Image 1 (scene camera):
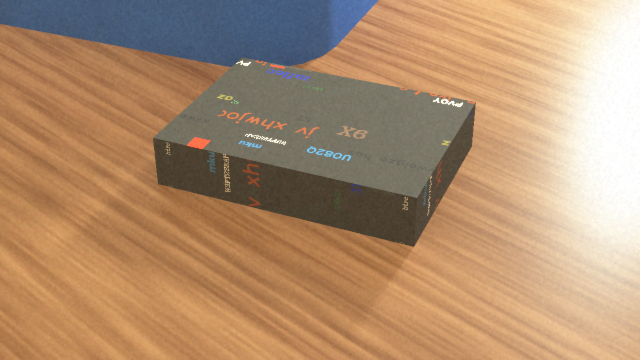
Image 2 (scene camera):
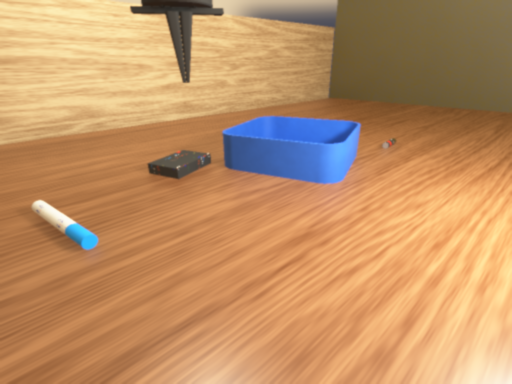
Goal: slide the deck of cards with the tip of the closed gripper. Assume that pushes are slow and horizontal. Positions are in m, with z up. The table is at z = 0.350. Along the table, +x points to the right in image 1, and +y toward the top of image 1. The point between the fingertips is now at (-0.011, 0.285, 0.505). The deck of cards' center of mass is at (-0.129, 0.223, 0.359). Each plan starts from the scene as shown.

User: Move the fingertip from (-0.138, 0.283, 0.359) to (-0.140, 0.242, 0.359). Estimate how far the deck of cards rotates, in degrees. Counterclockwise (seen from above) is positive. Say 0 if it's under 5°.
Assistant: 16

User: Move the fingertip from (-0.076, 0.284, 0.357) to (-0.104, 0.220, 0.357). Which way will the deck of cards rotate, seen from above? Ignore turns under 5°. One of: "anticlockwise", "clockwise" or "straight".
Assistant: clockwise

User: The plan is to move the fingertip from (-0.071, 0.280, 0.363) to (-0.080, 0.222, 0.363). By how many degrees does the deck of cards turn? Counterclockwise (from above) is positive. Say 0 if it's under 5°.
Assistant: -17

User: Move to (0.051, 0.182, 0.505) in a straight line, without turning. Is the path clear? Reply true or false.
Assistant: true

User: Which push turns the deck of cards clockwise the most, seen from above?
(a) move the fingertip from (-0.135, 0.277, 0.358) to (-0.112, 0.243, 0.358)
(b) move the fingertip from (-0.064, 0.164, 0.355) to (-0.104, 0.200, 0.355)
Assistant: (a)

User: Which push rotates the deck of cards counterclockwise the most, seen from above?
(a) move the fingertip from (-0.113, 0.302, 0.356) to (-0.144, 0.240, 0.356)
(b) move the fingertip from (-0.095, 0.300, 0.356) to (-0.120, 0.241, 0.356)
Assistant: (a)

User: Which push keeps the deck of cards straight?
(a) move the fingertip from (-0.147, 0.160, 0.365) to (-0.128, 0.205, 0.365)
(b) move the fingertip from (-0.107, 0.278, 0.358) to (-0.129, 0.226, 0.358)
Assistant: (b)
